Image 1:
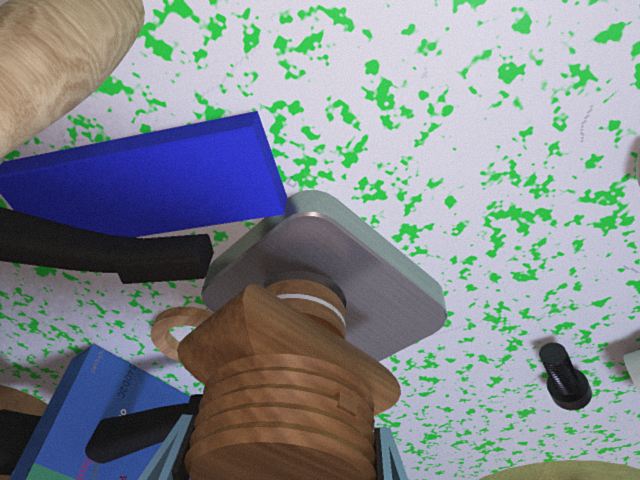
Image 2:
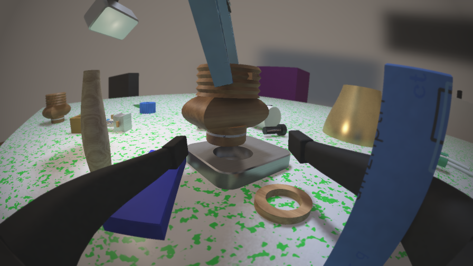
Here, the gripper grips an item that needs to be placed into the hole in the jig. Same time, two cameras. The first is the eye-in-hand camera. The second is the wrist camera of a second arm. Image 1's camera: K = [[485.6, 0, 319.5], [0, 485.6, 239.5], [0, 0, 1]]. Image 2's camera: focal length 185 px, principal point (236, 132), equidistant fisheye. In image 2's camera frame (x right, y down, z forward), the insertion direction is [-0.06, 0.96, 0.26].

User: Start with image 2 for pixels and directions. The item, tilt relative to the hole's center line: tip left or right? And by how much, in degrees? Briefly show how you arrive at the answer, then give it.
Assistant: Tip at (225, 140)
30 mm back along its center line: (227, 100)
If it were straight, that would be at (228, 100)
The difference has a component of 0.6 px left
At about 1.4 px/mm, that's 0.6 / 1.4 = 0.4 mm
Its back end leans asin(0.4 / 30) = 1° that way, so its tip points right
=> 1° right
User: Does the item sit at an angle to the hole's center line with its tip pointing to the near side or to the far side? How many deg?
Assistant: 0°
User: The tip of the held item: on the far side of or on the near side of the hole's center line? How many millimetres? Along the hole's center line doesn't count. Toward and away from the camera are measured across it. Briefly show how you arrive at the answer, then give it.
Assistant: Image 2: tip at (225, 140), hole at (233, 152)
Image 1: tip at (299, 310), hole at (301, 302)
Let g be the gap along the axis, d the offset away from image 2's camera, and s the offset to the right in image 2
s ≈ -5.8 mm
In image 2 it looks 8.3 mm out along the axis: 0.93 g + 0.36 d + 0.01 s = 8.3
In image 1 it looks -0.4 mm across the axis (right is positive): 0.97 d + 0.23 s = -0.4
Solving: g = 8.6 mm, d = 1.0 mm
=> 1.0 mm to the far side
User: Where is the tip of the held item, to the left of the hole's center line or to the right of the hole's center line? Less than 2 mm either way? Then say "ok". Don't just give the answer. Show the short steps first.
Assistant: Tip at (225, 140), hole at (233, 152)
Gap along the axis ≈ 8.6 mm
Pushed straight in, it lands at (225, 151)
Its miss has a component of 7.7 px left
Scale that way ≈ 1.31 px/mm
Offset = 7.7 / 1.31 = 5.9 mm
=> Left
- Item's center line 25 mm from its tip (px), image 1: (291, 378)
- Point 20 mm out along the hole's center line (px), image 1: (296, 351)
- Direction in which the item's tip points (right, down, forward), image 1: [0.06, -0.65, 0.76]
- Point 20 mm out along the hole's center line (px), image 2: (234, 126)
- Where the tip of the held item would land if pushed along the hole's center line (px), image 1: (301, 290)
